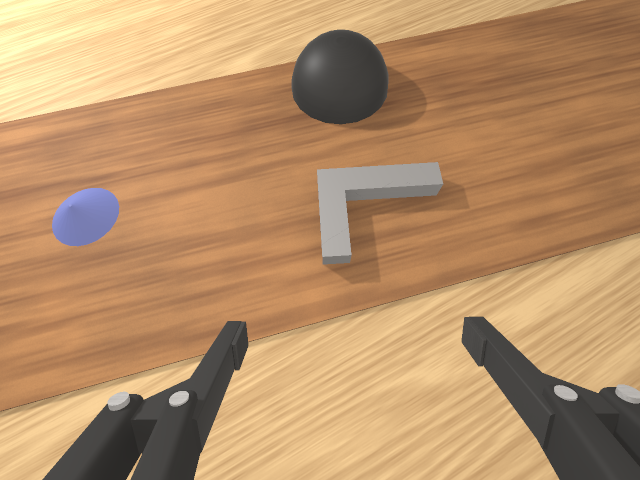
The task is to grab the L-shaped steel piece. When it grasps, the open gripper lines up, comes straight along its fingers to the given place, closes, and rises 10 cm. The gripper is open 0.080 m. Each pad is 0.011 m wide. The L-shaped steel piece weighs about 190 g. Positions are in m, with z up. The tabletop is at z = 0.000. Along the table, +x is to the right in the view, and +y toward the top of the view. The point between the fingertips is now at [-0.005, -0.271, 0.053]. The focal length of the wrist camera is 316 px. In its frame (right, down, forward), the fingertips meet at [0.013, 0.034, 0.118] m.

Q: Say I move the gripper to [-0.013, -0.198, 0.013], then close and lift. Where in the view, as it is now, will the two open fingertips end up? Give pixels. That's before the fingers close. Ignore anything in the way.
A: [260, 212] and [398, 209]

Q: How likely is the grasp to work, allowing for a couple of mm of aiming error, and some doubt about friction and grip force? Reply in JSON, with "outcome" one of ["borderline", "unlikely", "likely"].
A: {"outcome": "borderline"}
